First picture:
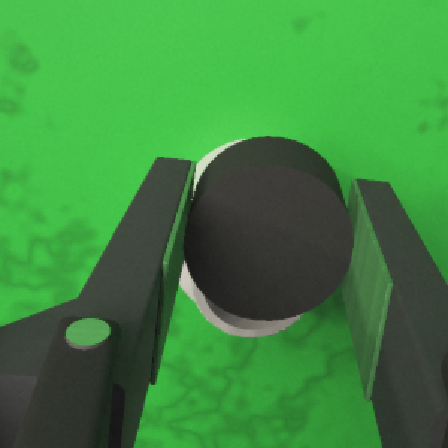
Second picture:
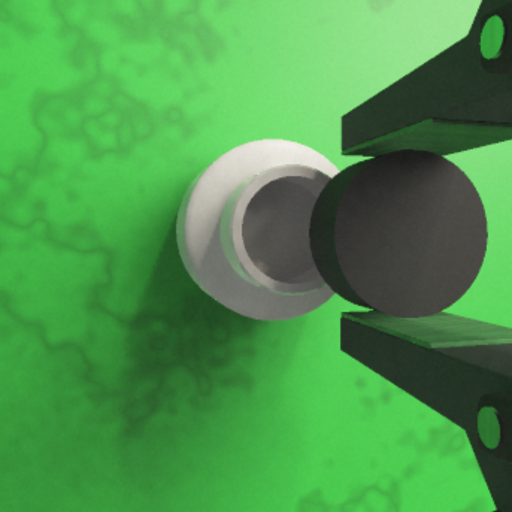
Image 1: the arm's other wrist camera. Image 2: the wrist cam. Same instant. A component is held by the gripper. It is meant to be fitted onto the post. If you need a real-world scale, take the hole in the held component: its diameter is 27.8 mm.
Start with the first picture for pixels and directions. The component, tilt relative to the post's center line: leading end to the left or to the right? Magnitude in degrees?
0°
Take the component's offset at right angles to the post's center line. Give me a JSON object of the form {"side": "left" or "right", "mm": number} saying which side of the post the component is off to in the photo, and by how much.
{"side": "right", "mm": 3}
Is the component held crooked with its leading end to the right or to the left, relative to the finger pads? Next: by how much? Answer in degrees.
0°
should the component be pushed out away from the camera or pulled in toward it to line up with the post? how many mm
pushed out away from the camera, 18 mm
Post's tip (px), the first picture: (253, 285)
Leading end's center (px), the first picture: (268, 207)
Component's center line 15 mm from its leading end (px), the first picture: (269, 243)
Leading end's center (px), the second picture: (380, 233)
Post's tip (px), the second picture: (295, 229)
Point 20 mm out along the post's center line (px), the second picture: (326, 229)
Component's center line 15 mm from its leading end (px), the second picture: (412, 234)
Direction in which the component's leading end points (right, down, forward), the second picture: [-0.29, -0.02, 0.96]
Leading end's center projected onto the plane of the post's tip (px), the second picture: (379, 233)
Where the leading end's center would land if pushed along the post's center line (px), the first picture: (268, 206)
